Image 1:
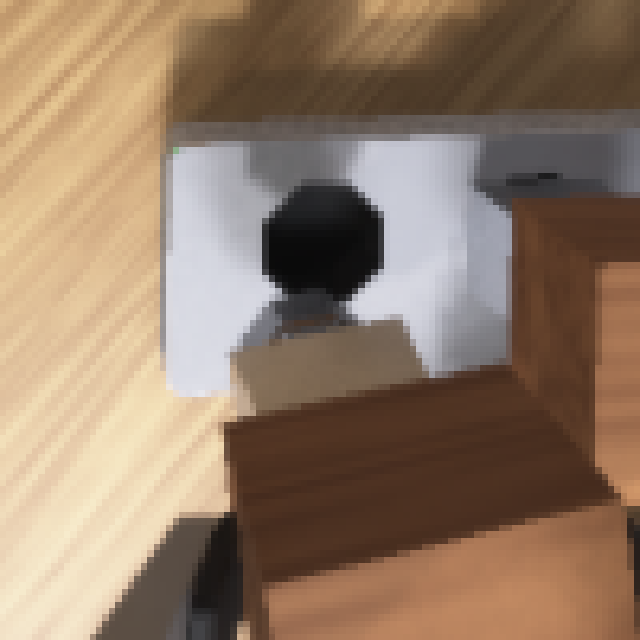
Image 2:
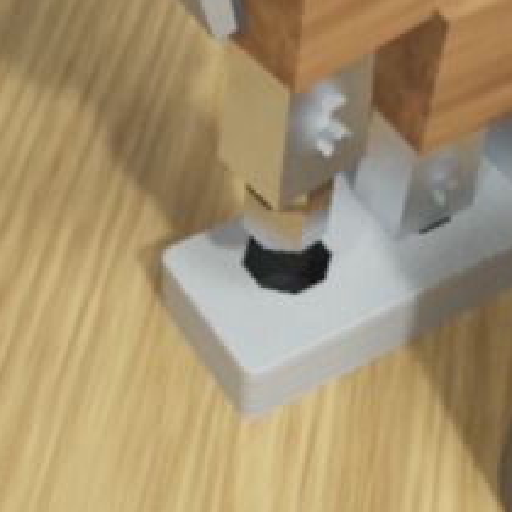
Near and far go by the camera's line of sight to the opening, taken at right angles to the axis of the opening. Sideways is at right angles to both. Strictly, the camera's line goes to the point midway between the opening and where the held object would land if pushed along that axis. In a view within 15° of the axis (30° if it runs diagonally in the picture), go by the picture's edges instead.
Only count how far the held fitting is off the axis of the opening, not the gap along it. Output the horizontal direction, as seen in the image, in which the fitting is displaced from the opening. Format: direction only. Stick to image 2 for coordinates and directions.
left

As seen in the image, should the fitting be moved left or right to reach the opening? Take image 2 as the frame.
Right

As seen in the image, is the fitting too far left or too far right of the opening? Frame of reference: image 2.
Too far left

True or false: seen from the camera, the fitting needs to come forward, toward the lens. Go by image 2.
False

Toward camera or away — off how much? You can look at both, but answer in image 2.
11.1 mm toward the camera.

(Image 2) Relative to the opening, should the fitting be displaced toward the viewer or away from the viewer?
Away from the viewer
